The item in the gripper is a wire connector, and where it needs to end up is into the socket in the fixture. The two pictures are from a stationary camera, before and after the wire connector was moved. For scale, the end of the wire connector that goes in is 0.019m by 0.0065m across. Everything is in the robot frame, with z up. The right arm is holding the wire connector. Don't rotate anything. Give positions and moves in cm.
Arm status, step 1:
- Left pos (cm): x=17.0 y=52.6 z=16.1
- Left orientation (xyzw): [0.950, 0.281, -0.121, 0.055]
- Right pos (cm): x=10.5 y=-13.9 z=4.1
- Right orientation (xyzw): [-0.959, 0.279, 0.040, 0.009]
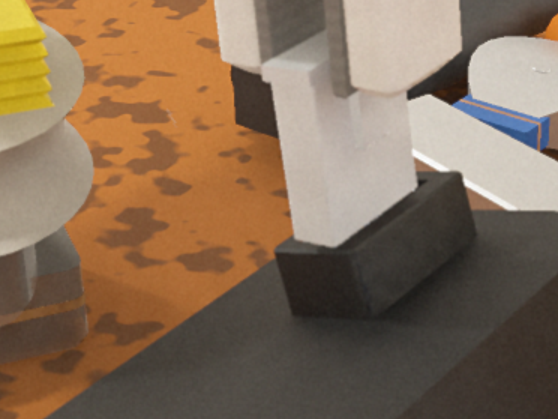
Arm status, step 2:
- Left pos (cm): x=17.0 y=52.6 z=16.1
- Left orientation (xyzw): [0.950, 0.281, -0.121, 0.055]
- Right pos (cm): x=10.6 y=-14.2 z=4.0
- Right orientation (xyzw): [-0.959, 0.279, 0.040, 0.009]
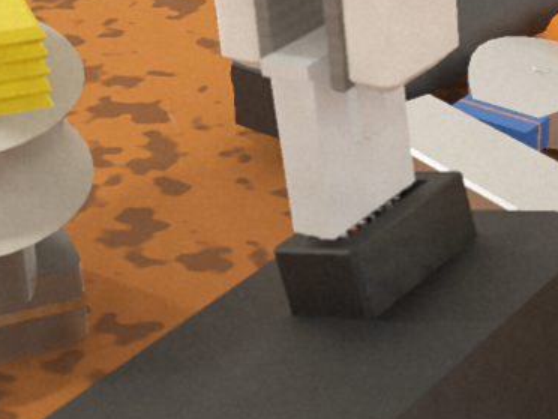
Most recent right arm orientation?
[-0.959, 0.279, 0.040, 0.009]
